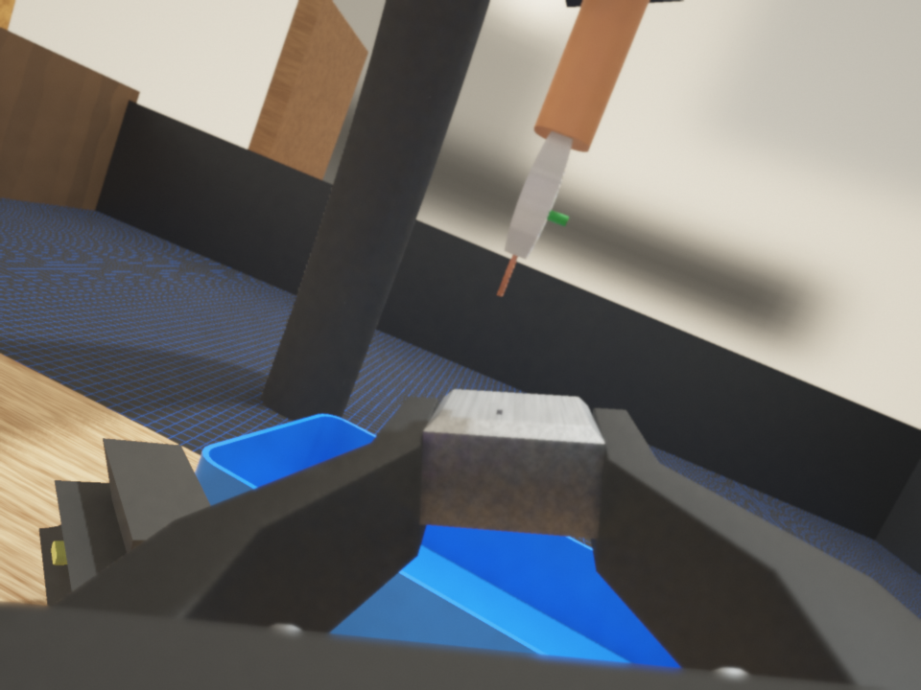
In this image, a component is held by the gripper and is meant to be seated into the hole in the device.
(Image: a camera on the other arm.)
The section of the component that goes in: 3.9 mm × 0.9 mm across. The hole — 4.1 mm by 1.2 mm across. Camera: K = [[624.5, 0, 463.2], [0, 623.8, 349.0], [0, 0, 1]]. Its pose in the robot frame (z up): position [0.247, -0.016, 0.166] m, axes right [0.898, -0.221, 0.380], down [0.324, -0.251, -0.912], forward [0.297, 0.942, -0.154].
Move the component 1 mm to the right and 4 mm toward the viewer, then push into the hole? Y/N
No. Tilt the component's tail end 18.6 degrees to the left, pivoting on its tip. Then make that move, and slide it straight in.

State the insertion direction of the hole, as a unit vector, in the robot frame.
[0.32, -0.11, -0.94]

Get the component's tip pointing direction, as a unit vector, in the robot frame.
[0.02, 0.00, -1.00]

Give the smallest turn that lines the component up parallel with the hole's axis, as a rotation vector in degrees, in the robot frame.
[-7, -17, 0]

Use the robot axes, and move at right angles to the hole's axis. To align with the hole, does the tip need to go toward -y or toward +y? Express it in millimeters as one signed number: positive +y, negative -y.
-4

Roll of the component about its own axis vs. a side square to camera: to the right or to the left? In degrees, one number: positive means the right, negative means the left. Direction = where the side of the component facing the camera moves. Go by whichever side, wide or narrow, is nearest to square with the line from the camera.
-2.6

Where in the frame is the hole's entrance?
(499, 412)

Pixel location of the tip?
(499, 295)

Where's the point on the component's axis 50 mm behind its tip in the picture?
(603, 33)

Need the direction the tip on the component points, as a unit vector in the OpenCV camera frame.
[-0.36, 0.92, 0.16]

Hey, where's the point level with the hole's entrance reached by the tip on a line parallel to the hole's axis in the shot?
(493, 407)

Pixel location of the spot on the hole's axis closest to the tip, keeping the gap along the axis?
(505, 296)

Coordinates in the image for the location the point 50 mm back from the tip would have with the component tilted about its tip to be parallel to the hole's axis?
(514, 18)
